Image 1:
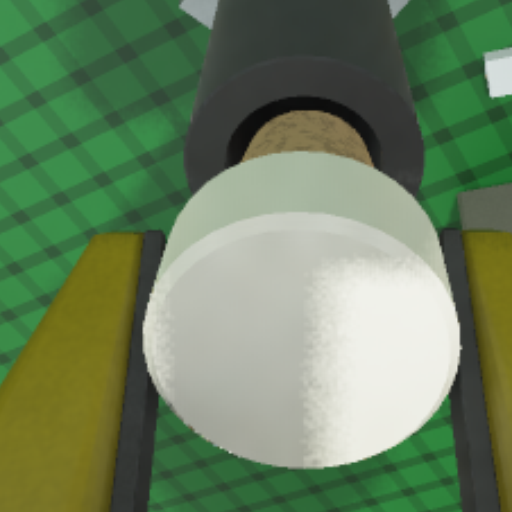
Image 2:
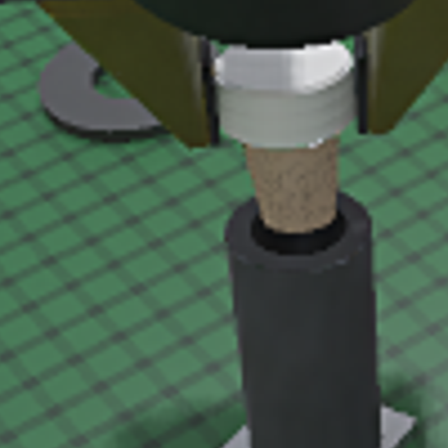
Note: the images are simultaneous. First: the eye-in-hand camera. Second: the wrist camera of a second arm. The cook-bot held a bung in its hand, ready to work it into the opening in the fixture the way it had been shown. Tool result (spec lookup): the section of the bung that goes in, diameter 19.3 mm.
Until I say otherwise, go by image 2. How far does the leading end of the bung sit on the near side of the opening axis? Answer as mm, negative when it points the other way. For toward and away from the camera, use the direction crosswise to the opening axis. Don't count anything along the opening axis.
-1

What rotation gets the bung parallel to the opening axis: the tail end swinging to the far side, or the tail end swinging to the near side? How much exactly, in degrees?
5° to the near side

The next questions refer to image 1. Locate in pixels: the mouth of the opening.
[303, 166]

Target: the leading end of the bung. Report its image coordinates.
[307, 166]

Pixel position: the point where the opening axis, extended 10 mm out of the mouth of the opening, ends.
[304, 212]

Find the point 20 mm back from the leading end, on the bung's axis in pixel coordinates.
[303, 258]

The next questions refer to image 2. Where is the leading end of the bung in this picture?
[299, 212]

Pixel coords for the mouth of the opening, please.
[298, 226]

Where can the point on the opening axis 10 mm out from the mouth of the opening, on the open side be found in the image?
[295, 187]

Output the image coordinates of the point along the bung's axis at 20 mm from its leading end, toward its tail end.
[289, 127]

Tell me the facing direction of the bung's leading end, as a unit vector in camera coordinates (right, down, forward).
[0.01, 0.83, 0.56]

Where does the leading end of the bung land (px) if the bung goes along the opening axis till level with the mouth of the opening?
[300, 222]

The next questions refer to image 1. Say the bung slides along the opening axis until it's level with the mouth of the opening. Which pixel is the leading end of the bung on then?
[307, 156]

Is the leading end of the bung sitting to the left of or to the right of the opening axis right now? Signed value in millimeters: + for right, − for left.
0

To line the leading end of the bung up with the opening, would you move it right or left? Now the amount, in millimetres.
0 mm
